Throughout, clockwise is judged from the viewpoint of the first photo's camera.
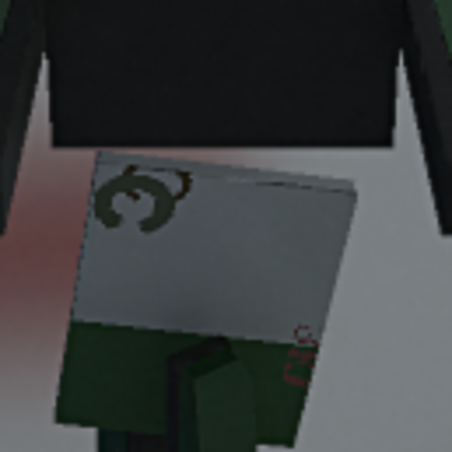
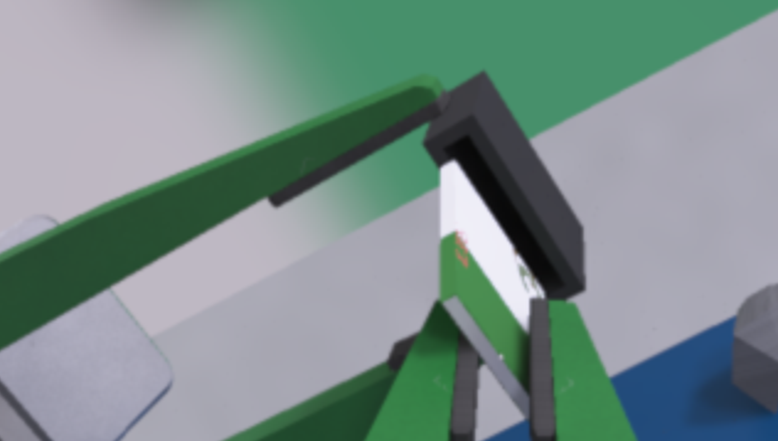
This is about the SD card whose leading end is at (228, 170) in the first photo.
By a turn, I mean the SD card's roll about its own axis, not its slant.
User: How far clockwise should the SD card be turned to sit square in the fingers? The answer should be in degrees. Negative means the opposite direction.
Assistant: -31
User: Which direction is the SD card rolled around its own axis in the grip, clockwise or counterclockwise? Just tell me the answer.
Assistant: clockwise
